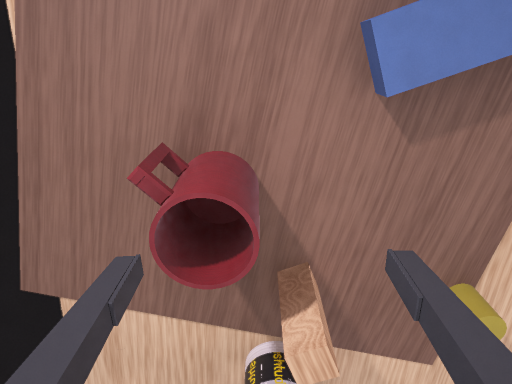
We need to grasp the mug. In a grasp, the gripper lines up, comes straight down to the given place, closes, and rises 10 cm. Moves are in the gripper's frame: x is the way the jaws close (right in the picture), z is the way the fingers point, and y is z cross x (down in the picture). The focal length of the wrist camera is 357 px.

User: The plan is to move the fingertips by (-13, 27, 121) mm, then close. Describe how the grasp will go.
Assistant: A finger hits the mug on the way in.

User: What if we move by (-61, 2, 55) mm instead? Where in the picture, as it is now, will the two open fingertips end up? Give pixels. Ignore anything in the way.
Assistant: (56, 209) and (228, 205)

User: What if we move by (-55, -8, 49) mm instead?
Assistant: (58, 195) and (239, 191)

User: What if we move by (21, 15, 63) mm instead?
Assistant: (219, 222) and (383, 218)

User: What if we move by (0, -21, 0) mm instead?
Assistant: (133, 211) and (392, 205)

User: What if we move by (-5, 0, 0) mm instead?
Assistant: (129, 264) and (372, 259)

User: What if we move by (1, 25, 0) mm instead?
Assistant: (155, 319) and (382, 315)

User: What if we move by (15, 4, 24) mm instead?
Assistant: (195, 240) and (401, 235)
